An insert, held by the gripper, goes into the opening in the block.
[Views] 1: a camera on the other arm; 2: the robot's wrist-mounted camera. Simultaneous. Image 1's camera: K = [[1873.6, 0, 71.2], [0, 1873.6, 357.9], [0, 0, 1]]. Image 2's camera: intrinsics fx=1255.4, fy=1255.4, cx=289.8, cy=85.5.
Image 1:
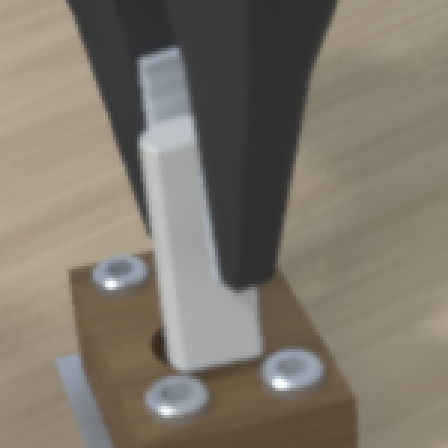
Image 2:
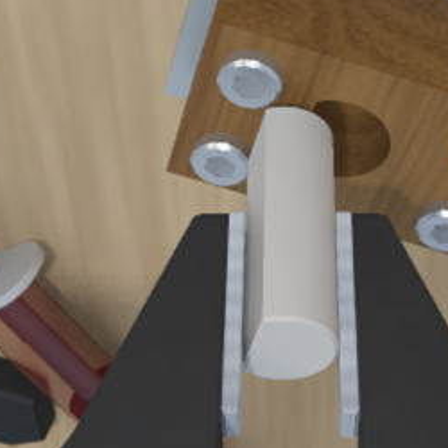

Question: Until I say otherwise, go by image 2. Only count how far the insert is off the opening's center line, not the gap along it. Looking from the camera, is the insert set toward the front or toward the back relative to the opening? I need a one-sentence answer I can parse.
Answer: It is set toward the front.
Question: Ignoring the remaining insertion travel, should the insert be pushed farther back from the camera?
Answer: Yes.
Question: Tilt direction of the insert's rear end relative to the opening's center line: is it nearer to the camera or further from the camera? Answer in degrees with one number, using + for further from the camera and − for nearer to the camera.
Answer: +1
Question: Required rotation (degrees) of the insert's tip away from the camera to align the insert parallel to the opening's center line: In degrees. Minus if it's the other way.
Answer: +1
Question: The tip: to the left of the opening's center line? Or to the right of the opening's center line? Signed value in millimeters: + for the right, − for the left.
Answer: -5.6
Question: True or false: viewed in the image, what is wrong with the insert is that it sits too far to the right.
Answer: False
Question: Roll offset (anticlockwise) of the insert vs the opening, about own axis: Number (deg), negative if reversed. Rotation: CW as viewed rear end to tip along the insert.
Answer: +1
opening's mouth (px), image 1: (202, 341)
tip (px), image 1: (215, 354)
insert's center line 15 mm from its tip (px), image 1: (200, 231)
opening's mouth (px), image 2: (336, 140)
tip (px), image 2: (284, 138)
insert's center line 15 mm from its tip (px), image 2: (283, 251)
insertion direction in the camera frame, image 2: [0.14, -0.67, 0.73]
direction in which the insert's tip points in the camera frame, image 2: [0.00, -0.71, 0.70]
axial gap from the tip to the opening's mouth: 1.8 mm
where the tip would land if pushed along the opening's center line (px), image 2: (286, 126)
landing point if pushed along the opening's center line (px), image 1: (216, 368)
